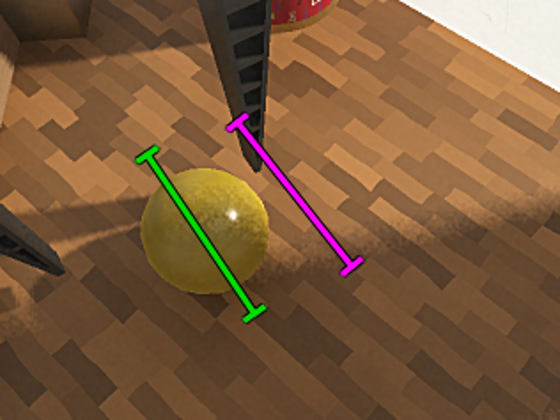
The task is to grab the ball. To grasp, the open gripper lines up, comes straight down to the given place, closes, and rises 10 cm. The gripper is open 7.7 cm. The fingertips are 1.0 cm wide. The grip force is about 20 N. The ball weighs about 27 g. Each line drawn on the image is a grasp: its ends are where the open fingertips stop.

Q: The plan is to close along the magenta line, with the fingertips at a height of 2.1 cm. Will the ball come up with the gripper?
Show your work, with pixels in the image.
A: Open fingertips: (237, 122) and (351, 266)
Way in: clear.
Between the pads: nothing. They close 0.7 cm to the side of it.
Answer: No.
